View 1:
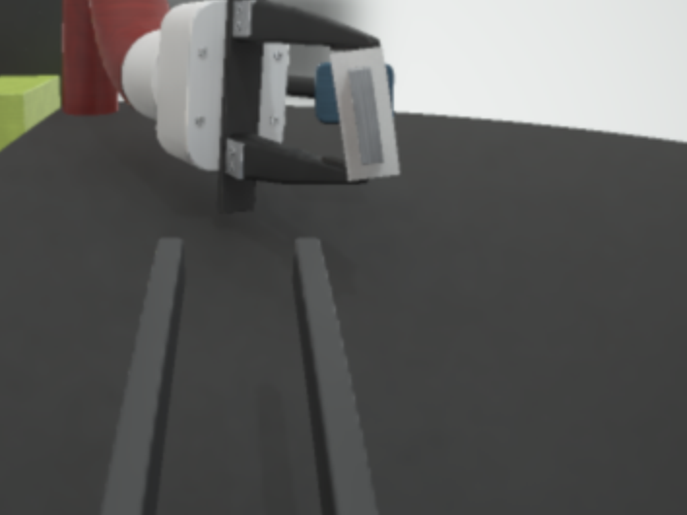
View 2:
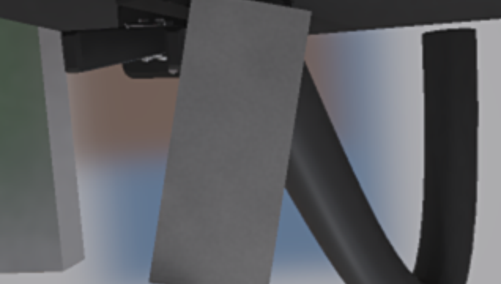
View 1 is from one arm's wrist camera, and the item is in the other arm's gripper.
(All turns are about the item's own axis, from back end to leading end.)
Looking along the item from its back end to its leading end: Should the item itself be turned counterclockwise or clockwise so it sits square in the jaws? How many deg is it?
counterclockwise, 13 deg
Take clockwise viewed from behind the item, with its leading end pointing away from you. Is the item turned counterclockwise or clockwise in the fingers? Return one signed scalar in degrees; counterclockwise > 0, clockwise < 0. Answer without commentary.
-13
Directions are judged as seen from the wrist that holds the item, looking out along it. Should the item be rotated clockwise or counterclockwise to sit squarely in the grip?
counterclockwise
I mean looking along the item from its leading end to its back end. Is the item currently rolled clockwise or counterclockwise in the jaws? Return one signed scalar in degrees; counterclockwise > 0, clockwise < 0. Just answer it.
+13
